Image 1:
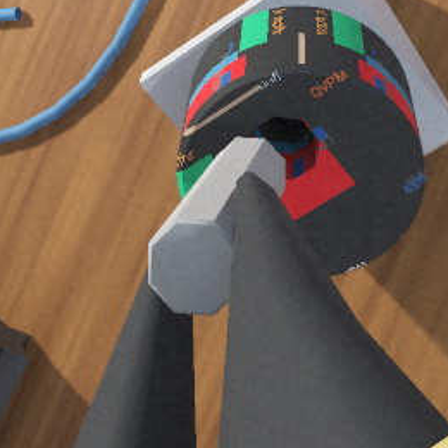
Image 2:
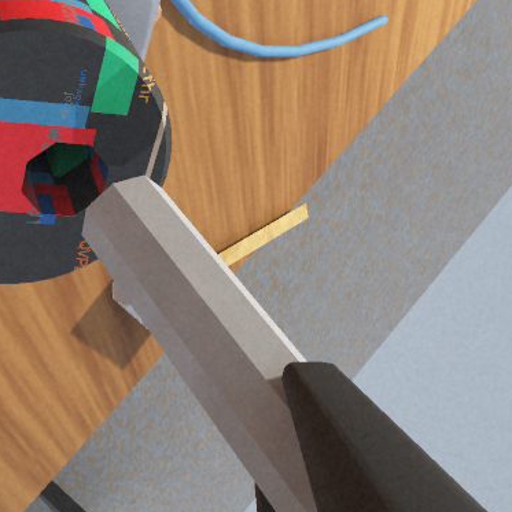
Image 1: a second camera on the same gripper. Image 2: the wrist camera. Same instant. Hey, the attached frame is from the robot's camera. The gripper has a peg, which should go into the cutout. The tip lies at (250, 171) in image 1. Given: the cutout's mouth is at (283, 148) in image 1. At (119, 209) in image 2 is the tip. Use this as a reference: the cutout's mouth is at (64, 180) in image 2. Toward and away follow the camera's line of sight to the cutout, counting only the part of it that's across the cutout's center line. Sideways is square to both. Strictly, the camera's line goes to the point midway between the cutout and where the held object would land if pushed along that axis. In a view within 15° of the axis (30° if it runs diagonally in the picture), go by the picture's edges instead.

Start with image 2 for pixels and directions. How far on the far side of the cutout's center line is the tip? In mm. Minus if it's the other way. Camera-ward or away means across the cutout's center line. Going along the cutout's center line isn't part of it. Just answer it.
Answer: -0.1
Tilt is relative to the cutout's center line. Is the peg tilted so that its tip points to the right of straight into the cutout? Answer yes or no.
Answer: no
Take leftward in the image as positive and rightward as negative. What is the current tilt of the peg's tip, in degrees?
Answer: 13°
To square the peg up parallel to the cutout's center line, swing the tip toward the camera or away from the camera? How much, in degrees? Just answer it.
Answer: 16° away
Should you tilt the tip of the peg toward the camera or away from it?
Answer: away
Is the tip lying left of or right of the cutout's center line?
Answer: right
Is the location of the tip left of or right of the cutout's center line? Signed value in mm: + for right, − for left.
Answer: 7.3
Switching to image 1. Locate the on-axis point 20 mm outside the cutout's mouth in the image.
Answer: (282, 201)
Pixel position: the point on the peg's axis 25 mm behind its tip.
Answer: (232, 202)
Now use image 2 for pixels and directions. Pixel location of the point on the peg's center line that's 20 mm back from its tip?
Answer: (184, 293)
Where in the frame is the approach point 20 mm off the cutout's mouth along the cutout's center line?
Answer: (85, 244)
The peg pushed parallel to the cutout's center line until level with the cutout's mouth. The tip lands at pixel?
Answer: (102, 166)
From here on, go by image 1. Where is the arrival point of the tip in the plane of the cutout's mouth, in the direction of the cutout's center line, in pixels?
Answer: (253, 136)
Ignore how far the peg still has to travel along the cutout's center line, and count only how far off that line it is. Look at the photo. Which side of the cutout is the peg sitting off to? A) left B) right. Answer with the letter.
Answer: A
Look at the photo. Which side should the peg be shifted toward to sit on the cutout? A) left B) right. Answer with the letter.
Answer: B
